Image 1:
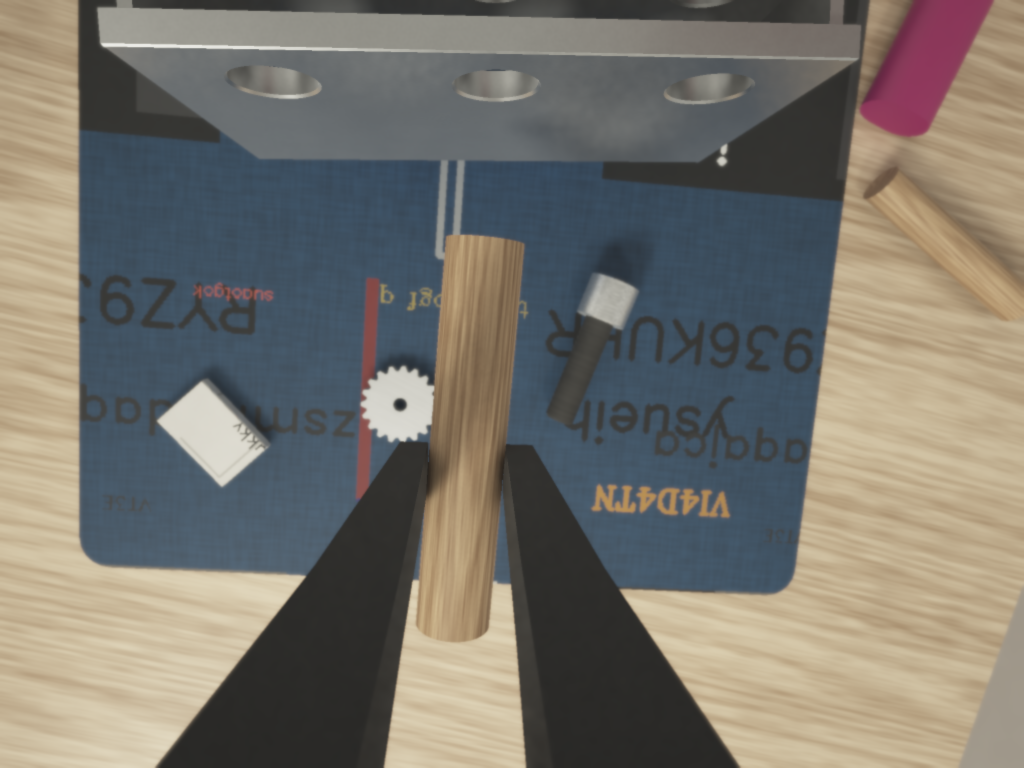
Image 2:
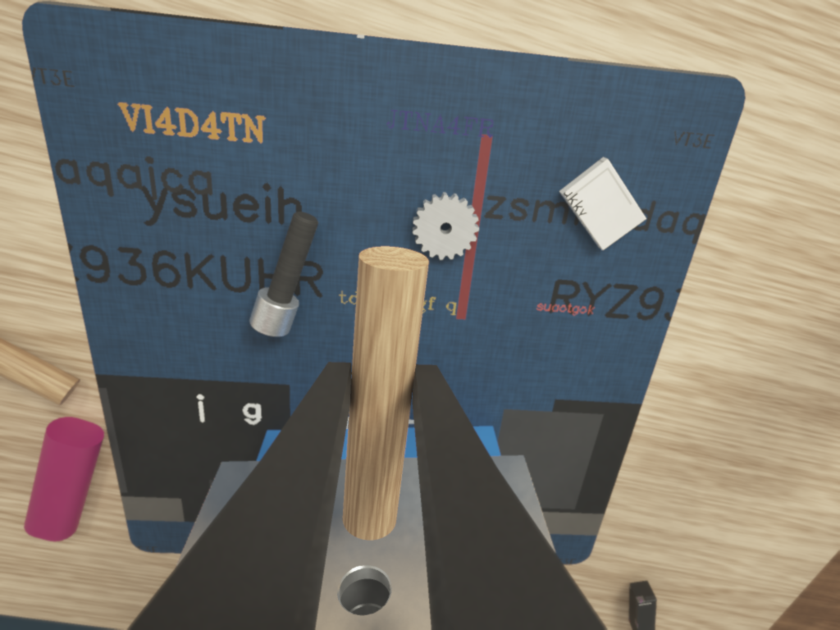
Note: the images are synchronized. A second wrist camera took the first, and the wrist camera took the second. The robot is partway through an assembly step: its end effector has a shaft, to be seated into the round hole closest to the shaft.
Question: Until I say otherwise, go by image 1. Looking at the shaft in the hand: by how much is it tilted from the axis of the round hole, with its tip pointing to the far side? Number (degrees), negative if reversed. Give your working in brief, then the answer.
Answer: Tip at (485, 241)
50 mm back along its center line: (468, 438)
If it were straight, that would be at (488, 438)
The difference has a component of 0.1 px to the near side
At about 0.8 px/mm, that's 0.1 / 0.8 = 0.1 mm
Its rear end leans asin(0.1 / 50) = 0° that way
=> 0

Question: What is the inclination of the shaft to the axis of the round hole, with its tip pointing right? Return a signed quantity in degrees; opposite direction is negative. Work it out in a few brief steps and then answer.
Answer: Tip at (485, 241)
50 mm back along its center line: (468, 438)
If it were straight, that would be at (488, 438)
The difference has a component of 19.6 px left
At about 3.89 px/mm, that's 19.6 / 3.89 = 5.0 mm
Its rear end leans asin(5.0 / 50) = 6° that way, so its tip points right
=> 6

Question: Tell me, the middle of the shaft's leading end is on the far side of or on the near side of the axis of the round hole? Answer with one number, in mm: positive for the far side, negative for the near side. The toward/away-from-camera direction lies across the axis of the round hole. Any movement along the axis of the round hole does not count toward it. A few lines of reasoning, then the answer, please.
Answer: Image 1: tip at (485, 241), round hole at (496, 86)
Image 2: tip at (369, 517), round hole at (364, 589)
Let g be the gap along the axis, d the offset away from image 1's camera, and s the offset to the right in image 1
s ≈ -3.1 mm
In image 1 it looks 34.6 mm out along the axis: 0.95 g + 0.32 d = 34.6
In image 2 it looks 22.7 mm out along the axis: 0.59 g + 0.8 d + 0.05 s = 22.7
Solving: g = 35.7 mm, d = 2.3 mm
=> 2.3

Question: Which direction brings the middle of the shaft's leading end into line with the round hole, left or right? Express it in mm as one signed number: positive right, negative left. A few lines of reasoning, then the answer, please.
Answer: Tip at (485, 241), round hole at (496, 86)
Gap along the axis ≈ 35.8 mm
Pushed straight in, it lands at (483, 89)
Its miss has a component of 12.9 px left
Scale that way ≈ 4.17 px/mm
Offset = 12.9 / 4.17 = 3.1 mm
=> 3.1

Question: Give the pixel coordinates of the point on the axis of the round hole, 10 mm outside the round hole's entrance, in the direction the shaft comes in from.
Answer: (496, 130)

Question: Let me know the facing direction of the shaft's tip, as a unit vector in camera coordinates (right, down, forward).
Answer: [0.09, -0.99, -0.11]

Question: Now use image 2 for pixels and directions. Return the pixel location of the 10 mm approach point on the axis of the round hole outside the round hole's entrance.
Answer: (363, 571)

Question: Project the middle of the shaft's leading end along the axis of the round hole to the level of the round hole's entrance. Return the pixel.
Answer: (372, 583)

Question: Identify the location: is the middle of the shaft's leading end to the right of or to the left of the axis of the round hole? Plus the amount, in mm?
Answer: 3.2 mm right

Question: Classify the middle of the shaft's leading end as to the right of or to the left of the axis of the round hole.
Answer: Right
